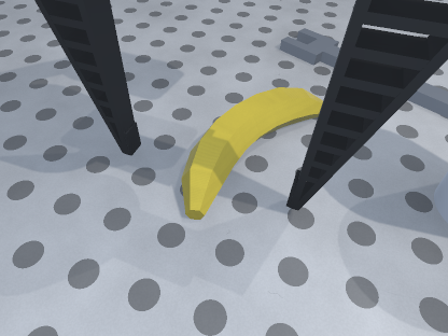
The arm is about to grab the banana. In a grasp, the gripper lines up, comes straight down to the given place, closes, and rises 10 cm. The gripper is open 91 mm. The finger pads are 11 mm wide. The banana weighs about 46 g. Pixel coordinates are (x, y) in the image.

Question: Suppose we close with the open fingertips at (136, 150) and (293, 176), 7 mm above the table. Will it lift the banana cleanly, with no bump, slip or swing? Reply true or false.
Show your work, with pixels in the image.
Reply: Way in: clear.
The fingers overlap it by 16 mm from their tips.
Width at the pads: 28 mm
Once gripped, the pads press on it about 10° from head-on.
Weight: about 46 g
Center of mass: (248, 130), 32 mm horizontally from the middle of where it's gripped
The pads can hold that.
Answer: true
